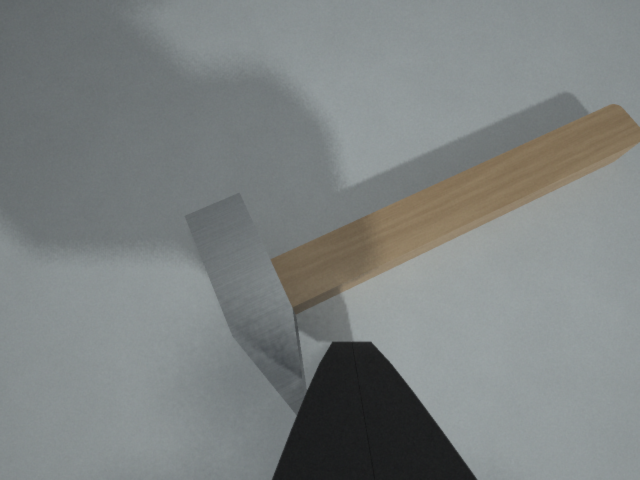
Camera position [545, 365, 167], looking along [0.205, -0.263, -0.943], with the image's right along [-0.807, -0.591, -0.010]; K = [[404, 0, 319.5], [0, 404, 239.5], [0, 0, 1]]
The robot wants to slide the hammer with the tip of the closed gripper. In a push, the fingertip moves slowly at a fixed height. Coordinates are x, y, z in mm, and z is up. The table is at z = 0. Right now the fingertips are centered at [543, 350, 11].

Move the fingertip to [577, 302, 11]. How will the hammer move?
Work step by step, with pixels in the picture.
The push goes from [351, 352] to [349, 207].
In the picture, it goes mostly up.
The center of mass is at [277, 281].
The push's line passes right of the center of mass.
Pushing up, right of the center of mass, turns it counterclockwise.
Answer: It slides, and turns counterclockwise by about 35° (seen from above).

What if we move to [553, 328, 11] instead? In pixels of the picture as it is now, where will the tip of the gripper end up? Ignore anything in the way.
[362, 291]

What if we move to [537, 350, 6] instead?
[363, 363]

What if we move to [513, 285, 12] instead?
[506, 261]
